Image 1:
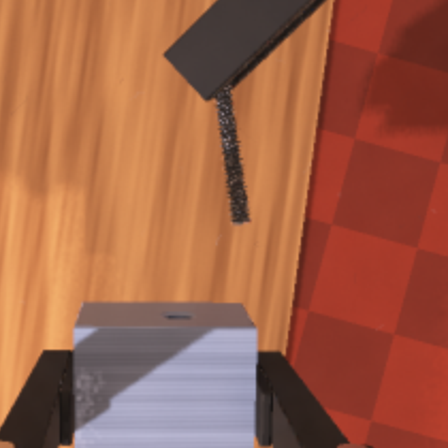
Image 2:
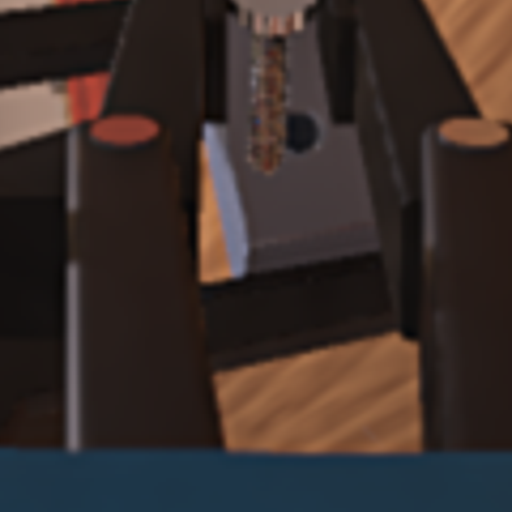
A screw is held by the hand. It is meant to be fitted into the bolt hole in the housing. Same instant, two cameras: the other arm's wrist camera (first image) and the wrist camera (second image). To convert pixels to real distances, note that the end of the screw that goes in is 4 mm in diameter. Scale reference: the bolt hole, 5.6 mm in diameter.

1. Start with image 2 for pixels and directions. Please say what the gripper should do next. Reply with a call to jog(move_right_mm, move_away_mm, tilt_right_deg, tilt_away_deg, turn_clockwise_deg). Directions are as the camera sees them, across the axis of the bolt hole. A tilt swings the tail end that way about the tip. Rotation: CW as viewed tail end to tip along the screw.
jog(3.2, 12.5, 3, -9, 0)
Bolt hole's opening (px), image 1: (178,315)
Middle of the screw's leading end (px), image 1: (241,223)
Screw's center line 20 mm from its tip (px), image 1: (225,110)
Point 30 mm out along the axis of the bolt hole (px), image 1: (180,156)
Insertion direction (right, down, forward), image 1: [0.00, 0.99, 0.15]
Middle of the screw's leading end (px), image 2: (266,158)
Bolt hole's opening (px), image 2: (298,129)
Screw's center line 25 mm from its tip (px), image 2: (272,26)
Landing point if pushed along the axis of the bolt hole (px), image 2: (257,218)
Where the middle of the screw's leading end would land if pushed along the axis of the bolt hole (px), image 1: (238,324)

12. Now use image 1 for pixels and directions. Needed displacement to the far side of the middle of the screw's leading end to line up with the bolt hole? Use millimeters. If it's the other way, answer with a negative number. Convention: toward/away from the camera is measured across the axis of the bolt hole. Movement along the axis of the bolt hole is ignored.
+6.5

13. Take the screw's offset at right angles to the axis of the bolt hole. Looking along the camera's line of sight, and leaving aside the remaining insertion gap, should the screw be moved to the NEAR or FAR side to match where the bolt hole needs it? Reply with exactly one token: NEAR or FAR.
FAR
